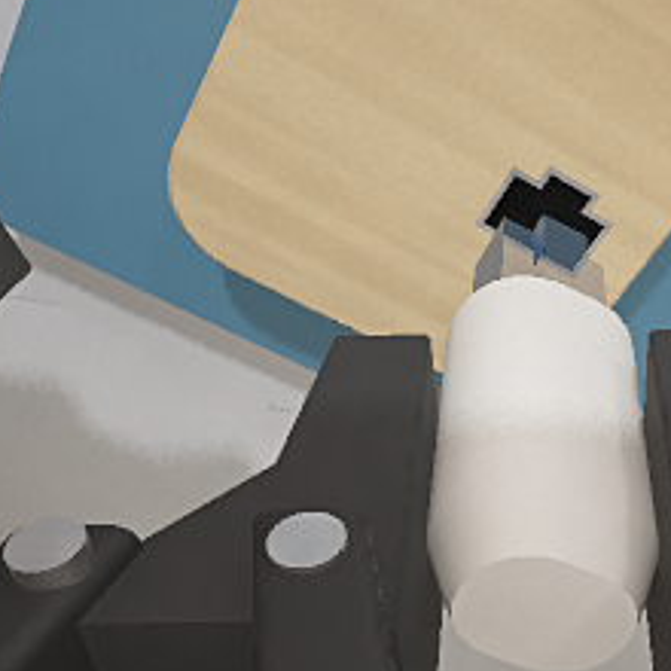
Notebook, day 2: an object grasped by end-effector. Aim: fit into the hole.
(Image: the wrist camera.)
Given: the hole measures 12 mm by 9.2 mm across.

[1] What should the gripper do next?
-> Roll the object 3 degrees clockwise, as seen from its back end. Move the object 0.7 mm right and 1.5 mm away from the camera. Then guide it straight in.

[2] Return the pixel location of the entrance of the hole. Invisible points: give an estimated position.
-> [544, 224]

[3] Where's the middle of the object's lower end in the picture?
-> [538, 265]

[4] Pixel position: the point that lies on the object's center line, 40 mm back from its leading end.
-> [543, 538]

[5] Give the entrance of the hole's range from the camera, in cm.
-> 12.4 cm

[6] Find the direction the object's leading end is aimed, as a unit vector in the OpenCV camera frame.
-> [0.00, -0.62, 0.79]

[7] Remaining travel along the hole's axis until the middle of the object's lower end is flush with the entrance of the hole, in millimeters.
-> 11.7 mm

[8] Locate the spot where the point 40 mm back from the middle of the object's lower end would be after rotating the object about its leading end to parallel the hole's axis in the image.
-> [543, 538]

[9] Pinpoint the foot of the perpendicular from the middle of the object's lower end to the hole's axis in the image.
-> [545, 278]

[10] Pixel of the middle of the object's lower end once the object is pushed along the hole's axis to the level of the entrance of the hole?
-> [537, 212]
